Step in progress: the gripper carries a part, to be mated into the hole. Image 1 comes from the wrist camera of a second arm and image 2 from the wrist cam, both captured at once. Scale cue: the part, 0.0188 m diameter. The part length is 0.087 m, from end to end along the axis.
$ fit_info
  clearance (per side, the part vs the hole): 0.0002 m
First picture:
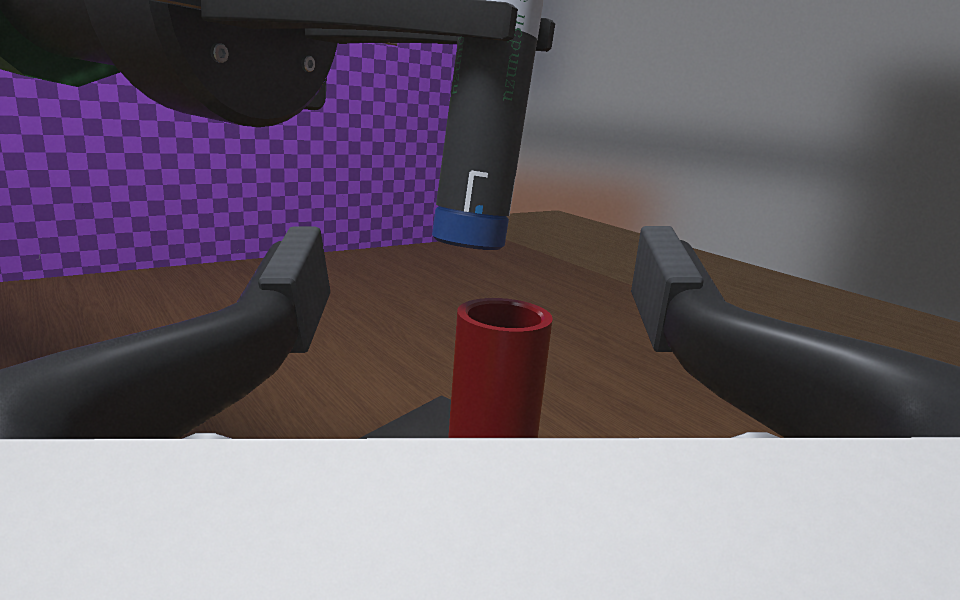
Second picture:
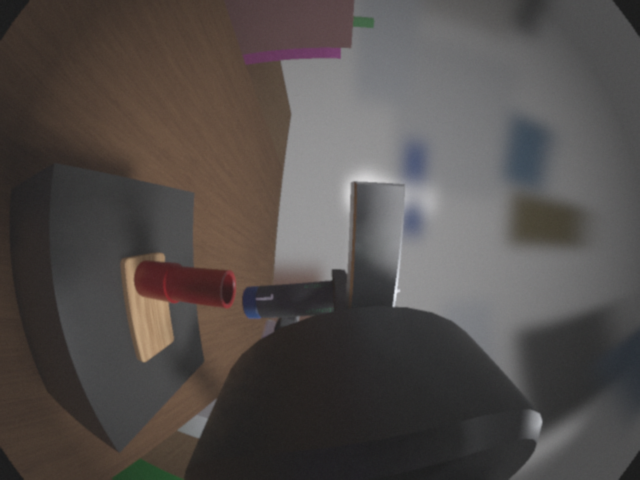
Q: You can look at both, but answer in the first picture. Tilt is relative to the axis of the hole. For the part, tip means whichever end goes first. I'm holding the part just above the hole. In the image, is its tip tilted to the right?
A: No

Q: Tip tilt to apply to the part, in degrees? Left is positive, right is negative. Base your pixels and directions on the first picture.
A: -4°

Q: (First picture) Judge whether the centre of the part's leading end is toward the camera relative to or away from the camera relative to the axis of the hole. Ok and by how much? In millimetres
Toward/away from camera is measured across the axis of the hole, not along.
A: away, 3 mm

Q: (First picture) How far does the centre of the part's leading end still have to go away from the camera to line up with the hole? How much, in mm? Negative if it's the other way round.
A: -3

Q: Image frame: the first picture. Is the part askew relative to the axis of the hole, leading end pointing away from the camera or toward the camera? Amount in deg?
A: toward, 7 degrees

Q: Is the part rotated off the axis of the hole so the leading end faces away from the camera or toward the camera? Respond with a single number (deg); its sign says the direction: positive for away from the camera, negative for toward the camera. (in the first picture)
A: -7
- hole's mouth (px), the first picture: [504, 313]
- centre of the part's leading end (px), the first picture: [467, 243]
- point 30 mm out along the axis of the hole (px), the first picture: [516, 198]
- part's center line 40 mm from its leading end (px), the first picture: [491, 80]
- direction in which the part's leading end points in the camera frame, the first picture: [-0.15, 0.97, 0.21]
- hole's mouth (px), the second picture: [228, 289]
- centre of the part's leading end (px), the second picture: [247, 302]
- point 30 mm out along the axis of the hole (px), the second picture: [273, 293]
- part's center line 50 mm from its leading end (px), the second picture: [333, 297]
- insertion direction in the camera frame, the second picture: [-1.00, -0.03, 0.04]
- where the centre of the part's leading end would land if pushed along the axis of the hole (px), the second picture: [221, 299]
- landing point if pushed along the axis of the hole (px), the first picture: [463, 305]

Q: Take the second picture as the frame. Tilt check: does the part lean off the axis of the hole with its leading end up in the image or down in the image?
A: down

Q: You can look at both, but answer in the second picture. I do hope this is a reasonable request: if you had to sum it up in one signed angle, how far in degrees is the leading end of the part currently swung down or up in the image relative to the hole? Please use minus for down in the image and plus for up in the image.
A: -7°

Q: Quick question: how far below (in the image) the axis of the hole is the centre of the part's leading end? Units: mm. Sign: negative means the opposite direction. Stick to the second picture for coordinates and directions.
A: 7
